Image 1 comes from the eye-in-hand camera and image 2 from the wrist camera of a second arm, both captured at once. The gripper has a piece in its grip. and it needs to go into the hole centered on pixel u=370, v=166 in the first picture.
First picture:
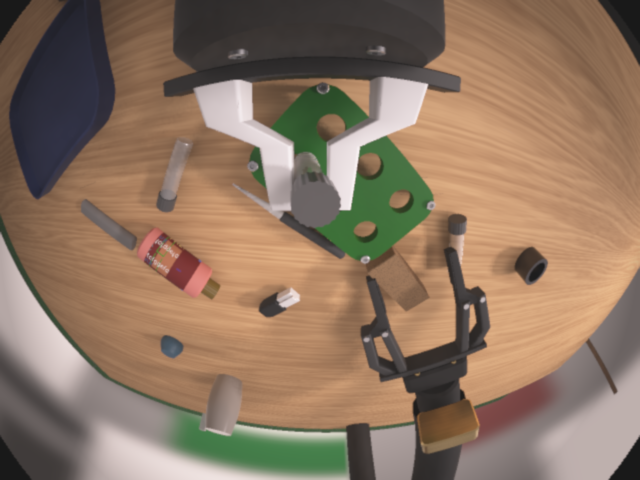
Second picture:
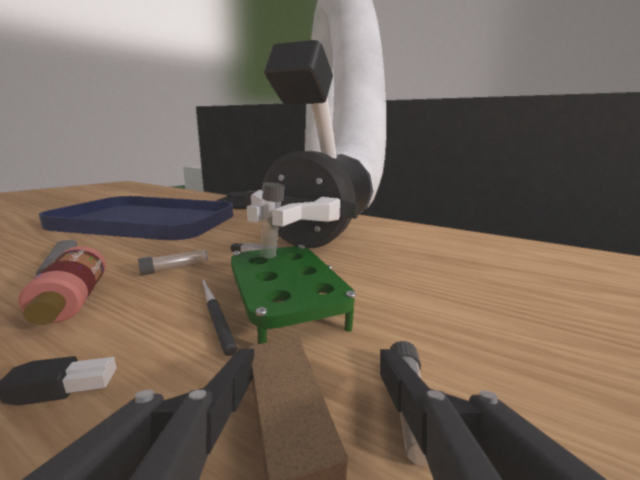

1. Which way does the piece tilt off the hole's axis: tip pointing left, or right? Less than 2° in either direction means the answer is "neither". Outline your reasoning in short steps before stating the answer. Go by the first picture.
Tip at [305, 163]
50 mm back along its center line: [315, 202]
If it were straight, that would be at [295, 203]
The difference has a component of 20.2 px right
At about 3.47 px/mm, that's 20.2 / 3.47 = 5.8 mm
Its tail end leans asin(5.8 / 50) = 7° that way, so its tip points left
Answer: left
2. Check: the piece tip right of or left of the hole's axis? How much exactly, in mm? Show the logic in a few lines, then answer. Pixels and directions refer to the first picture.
Tip at [305, 163], hole at [370, 166]
Gap along the axis ≈ 4.4 mm
Pushed straight in, it lands at [305, 161]
Its miss has a component of 65.0 px left
Scale that way ≈ 1.98 px/mm
Offset = 65.0 / 1.98 = 32.8 mm
Answer: left, 32.8 mm
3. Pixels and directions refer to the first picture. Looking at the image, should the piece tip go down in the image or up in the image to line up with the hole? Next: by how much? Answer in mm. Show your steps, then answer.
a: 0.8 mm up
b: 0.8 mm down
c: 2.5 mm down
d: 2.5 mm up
Tip at [305, 163], hole at [370, 166]
Gap along the axis ≈ 4.4 mm
Pushed straight in, it lands at [305, 161]
Its miss has a component of 4.7 px up in the image
Scale that way ≈ 1.9 px/mm
Offset = 4.7 / 1.9 = 2.5 mm
Answer: c
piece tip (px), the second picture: [267, 255]
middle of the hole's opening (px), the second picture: [306, 270]
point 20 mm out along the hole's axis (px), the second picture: [306, 243]
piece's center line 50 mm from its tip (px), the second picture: [273, 187]
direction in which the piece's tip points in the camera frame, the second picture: [-0.14, 0.92, 0.36]
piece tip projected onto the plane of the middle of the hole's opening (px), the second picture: [267, 260]
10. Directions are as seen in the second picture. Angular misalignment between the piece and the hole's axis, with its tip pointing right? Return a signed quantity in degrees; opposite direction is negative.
-6
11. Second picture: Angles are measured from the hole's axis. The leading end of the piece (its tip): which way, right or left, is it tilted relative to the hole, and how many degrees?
Left, 6°
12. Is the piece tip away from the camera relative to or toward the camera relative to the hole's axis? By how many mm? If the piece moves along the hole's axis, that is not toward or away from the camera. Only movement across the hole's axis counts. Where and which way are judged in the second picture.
away, 18.5 mm
